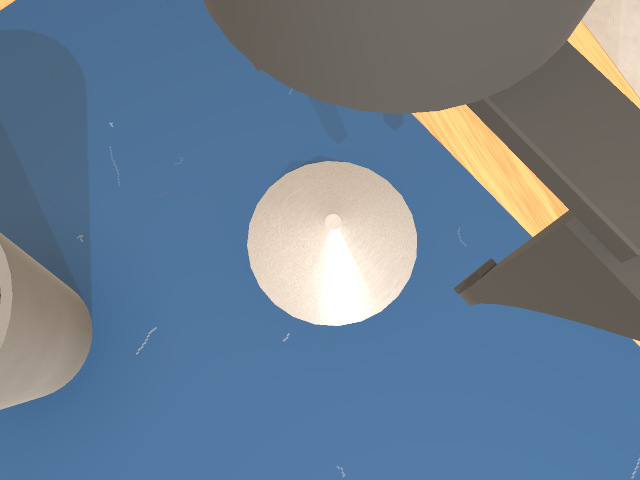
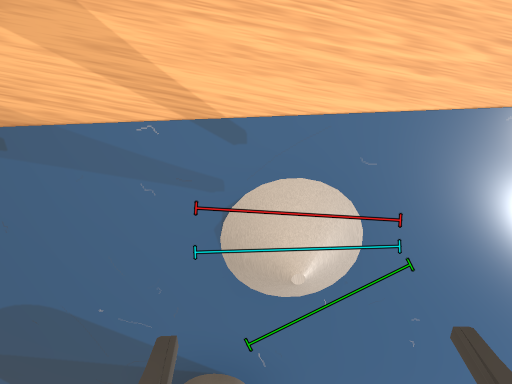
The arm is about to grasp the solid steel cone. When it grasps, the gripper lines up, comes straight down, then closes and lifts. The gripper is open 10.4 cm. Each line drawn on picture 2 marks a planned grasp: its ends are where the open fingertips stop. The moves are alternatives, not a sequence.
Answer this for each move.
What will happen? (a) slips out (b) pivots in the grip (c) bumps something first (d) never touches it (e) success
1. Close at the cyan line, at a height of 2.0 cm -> a
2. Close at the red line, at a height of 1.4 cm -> a
